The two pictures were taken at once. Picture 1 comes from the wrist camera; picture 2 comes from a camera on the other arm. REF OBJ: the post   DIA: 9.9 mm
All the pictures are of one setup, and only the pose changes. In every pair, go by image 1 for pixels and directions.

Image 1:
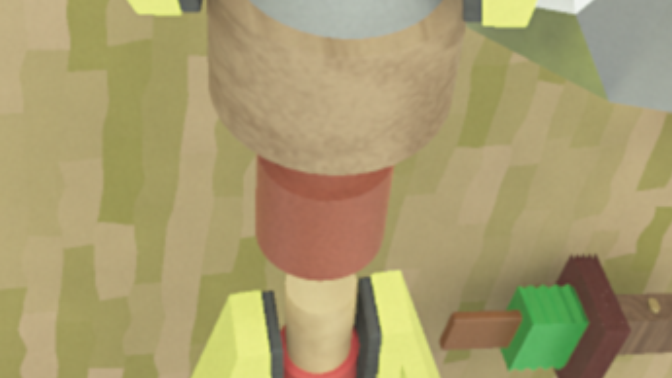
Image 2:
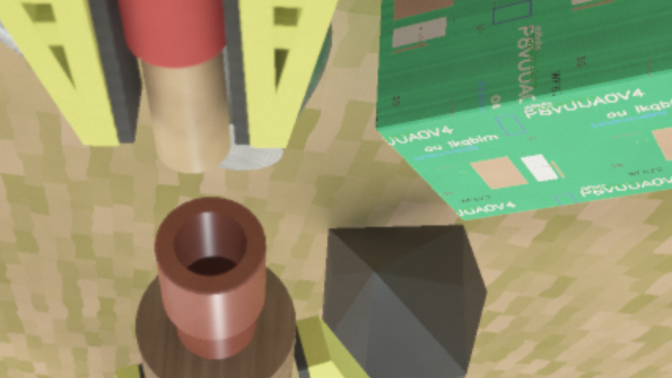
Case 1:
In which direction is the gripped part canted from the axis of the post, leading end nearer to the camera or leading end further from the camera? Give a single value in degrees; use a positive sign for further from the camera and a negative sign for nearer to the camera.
-7
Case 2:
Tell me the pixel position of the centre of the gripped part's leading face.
(320, 229)

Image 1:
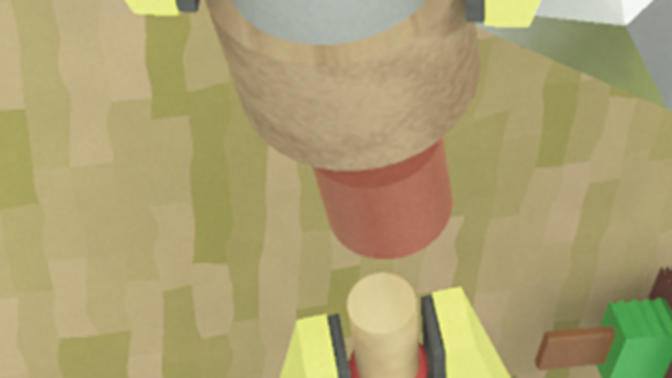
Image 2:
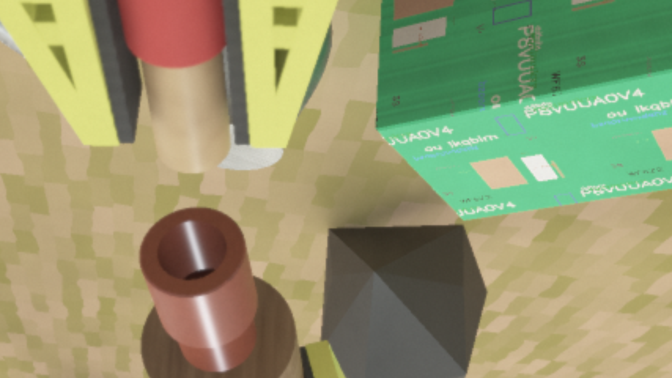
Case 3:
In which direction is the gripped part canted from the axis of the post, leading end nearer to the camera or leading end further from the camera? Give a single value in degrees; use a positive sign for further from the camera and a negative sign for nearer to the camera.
-1
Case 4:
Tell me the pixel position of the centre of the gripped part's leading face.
(390, 206)

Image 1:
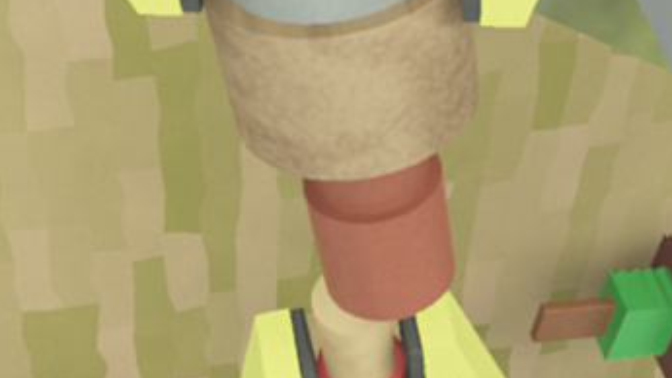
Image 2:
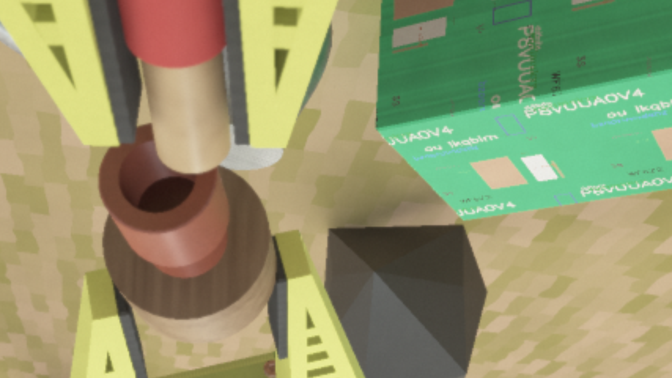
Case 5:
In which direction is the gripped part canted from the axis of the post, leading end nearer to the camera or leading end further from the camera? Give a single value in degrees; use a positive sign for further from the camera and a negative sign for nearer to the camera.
-17
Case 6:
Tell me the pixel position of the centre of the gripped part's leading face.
(390, 273)

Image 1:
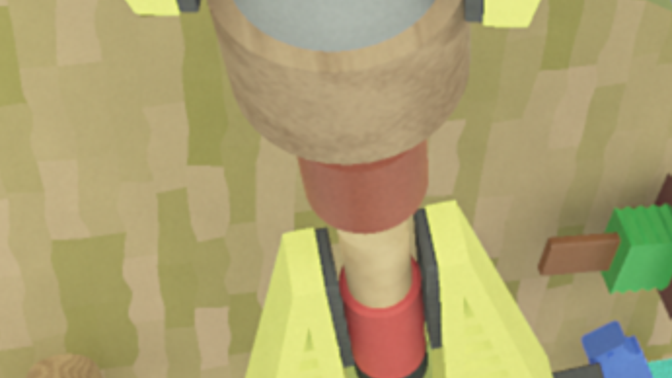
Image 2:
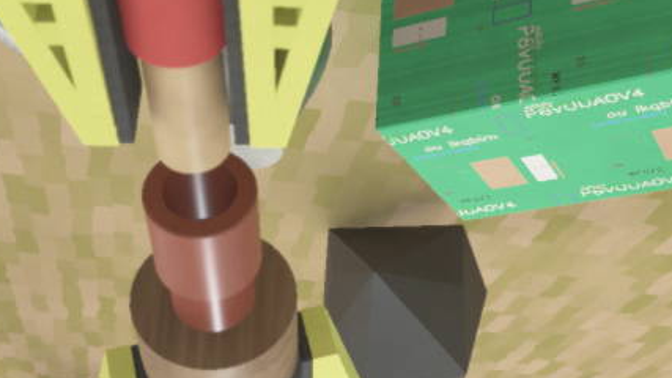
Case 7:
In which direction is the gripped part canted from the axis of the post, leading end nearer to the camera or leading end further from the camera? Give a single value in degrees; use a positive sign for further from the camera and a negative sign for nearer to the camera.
0
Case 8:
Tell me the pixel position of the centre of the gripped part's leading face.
(366, 179)

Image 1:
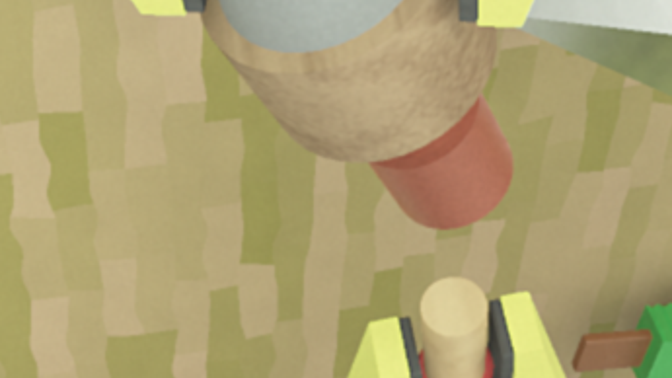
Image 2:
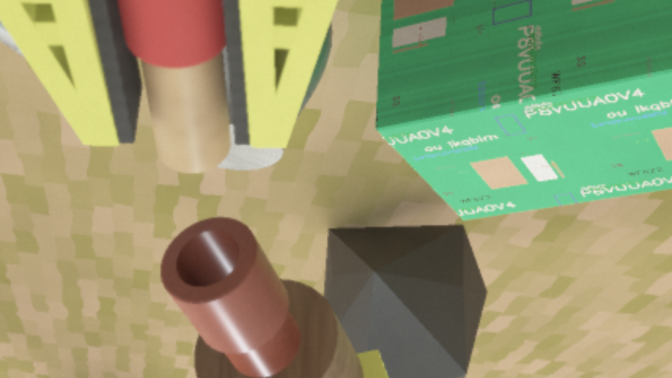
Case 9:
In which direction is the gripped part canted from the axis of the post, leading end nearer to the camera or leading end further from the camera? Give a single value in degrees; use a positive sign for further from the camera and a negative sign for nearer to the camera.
4
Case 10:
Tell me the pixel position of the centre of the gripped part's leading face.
(453, 174)

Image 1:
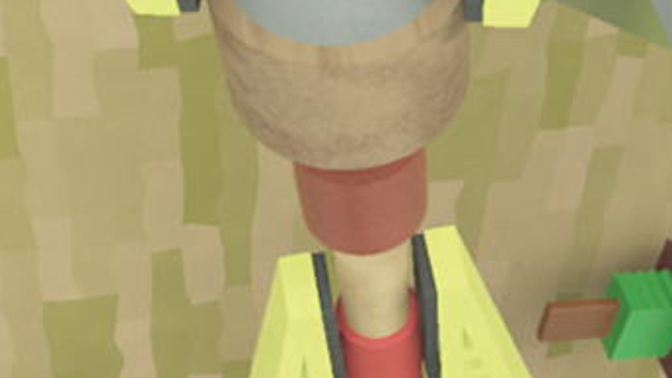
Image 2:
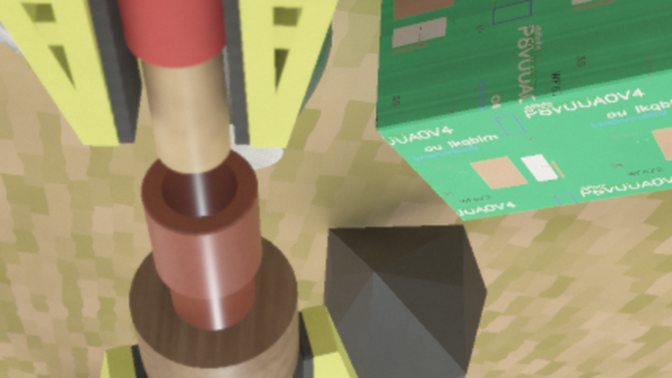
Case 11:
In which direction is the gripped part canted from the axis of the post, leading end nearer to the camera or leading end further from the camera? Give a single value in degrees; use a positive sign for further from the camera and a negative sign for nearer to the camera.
0
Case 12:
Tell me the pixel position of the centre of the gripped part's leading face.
(364, 202)
